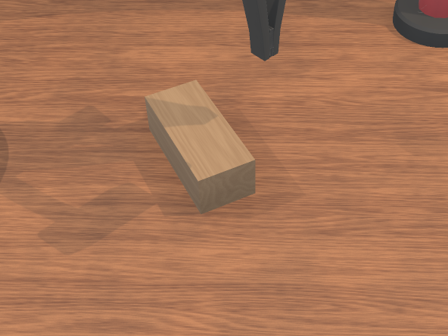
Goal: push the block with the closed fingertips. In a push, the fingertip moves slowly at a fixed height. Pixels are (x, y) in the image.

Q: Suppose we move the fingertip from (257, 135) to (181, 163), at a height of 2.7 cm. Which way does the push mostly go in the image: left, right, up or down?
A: left

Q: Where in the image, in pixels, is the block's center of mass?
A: (198, 143)

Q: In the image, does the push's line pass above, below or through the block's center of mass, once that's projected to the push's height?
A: Below it

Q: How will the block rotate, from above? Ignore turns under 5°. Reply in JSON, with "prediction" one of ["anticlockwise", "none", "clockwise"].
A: {"prediction": "clockwise"}
